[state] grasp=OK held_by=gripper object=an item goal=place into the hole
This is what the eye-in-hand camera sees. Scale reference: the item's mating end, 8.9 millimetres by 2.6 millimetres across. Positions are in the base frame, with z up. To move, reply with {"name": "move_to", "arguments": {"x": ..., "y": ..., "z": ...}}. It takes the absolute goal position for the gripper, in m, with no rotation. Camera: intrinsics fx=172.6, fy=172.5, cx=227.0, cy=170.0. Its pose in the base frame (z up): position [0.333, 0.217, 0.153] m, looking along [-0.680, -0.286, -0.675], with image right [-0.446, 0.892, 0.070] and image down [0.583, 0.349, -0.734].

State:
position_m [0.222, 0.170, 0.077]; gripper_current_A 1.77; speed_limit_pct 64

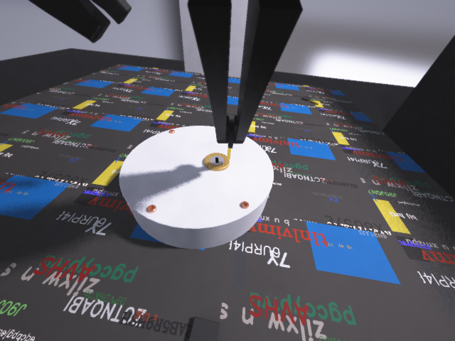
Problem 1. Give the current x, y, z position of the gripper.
[0.222, 0.170, 0.077]
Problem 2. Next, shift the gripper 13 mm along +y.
{"name": "move_to", "arguments": {"x": 0.222, "y": 0.183, "z": 0.077}}
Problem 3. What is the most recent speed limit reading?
64%
